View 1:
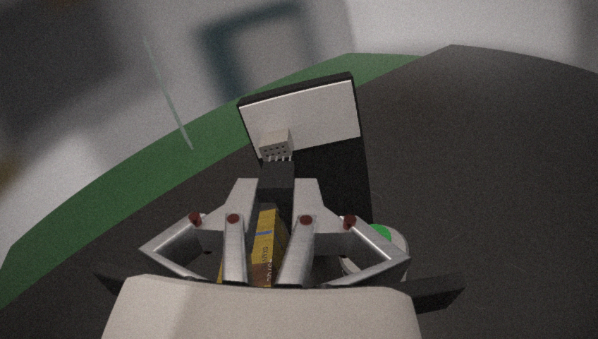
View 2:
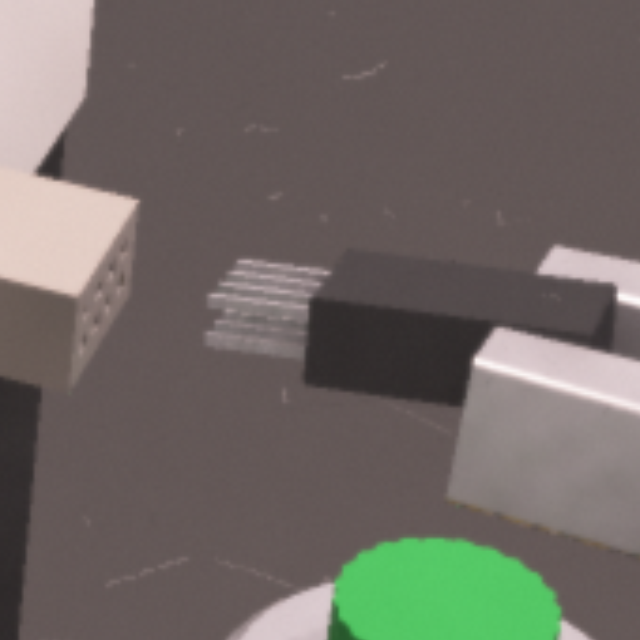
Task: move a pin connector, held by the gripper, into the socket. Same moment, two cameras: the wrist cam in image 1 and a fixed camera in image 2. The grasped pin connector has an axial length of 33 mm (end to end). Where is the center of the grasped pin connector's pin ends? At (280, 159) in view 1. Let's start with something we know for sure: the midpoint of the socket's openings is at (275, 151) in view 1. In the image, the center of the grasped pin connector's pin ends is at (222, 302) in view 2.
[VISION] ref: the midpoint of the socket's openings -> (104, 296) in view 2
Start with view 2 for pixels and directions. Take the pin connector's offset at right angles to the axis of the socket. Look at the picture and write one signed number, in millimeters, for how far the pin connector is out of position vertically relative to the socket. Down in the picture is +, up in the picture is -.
-2 mm

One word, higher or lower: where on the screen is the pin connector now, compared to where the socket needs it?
higher

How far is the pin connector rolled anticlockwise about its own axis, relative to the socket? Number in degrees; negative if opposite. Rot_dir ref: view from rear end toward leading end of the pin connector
-14.1

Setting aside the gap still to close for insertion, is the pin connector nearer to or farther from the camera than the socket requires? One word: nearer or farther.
farther

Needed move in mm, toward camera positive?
3 mm

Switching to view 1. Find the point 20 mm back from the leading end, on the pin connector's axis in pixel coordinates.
(277, 179)

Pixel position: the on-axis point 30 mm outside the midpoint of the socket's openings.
(268, 184)

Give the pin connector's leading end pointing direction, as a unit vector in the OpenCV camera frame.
[-0.02, -0.46, 0.89]

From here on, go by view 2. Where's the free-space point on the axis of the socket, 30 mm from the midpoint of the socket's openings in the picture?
(437, 378)

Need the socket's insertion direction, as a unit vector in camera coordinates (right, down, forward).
[-0.93, -0.24, 0.29]

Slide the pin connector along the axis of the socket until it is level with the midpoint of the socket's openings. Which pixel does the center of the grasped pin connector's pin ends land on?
(117, 276)

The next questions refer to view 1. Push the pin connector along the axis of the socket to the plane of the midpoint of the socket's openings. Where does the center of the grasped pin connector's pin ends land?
(281, 150)

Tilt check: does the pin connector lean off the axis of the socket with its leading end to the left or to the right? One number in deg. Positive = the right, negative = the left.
-0.1
